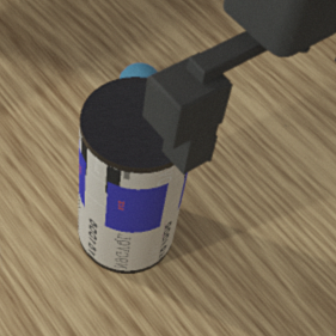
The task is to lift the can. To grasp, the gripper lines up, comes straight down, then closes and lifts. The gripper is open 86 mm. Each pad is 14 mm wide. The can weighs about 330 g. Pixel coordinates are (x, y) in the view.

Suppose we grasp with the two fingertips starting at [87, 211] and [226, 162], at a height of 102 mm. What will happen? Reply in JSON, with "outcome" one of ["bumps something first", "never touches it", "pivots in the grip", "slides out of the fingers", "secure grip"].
{"outcome": "slides out of the fingers"}
